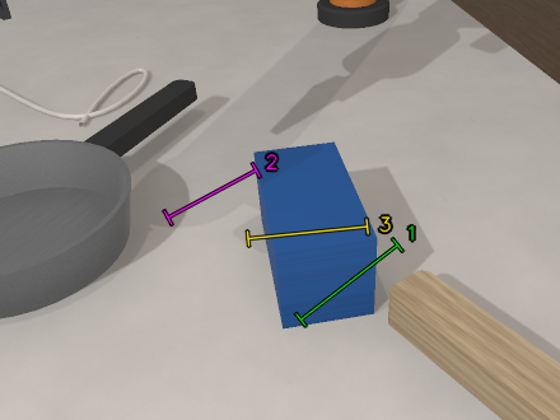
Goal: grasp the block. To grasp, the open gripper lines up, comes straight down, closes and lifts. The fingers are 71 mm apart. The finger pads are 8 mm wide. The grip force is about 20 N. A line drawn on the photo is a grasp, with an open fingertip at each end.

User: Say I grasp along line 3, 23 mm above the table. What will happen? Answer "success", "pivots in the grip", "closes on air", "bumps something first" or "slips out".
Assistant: success
